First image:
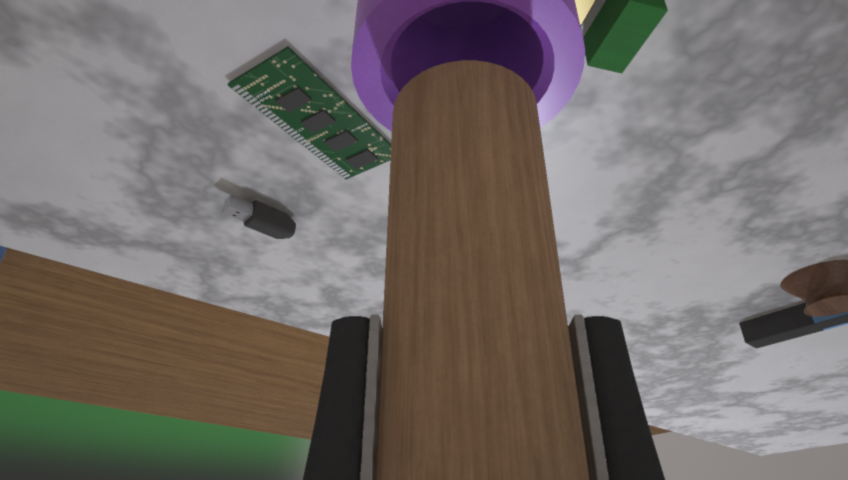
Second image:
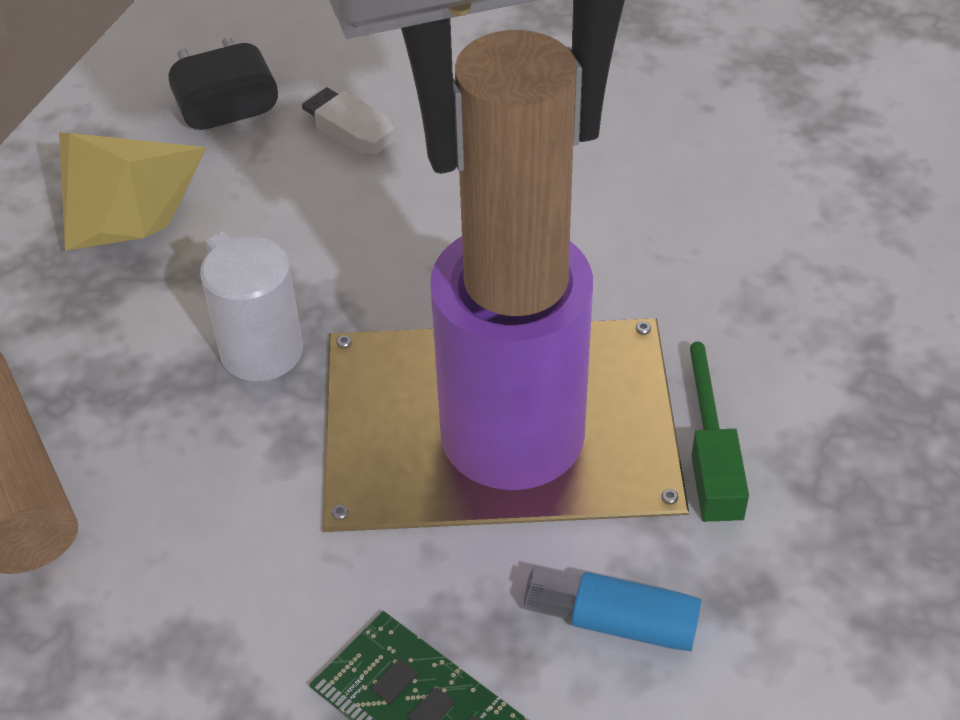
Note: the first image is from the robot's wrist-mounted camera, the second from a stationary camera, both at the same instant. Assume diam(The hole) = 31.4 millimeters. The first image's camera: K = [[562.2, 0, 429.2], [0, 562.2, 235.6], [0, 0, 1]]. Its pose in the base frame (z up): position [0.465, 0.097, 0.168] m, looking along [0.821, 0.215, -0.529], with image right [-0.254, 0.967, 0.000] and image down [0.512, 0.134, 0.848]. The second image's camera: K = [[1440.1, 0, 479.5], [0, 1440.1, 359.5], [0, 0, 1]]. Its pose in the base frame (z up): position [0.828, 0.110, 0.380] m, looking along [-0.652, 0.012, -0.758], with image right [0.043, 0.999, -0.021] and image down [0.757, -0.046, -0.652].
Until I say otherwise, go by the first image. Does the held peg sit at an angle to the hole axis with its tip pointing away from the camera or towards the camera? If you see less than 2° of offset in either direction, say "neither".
neither
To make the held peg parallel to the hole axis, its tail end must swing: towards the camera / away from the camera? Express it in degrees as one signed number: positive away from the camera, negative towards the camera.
0
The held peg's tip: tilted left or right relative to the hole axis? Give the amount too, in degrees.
0°
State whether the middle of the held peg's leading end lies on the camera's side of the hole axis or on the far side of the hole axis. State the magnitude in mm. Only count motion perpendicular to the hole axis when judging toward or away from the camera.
far side, 5.3 mm
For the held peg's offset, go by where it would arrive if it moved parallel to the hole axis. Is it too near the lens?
No
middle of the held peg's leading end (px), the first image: [464, 117]
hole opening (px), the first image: [466, 75]
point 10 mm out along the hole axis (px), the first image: [468, 110]
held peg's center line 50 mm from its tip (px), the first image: [474, 348]
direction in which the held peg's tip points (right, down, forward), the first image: [0.00, -0.85, 0.53]
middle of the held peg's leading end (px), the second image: [516, 277]
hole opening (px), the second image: [511, 280]
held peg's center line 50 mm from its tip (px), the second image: [515, 141]
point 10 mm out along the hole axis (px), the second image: [511, 255]
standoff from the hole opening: 6.6 mm
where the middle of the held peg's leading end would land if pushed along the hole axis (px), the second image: [516, 293]
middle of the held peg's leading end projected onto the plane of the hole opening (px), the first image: [463, 94]
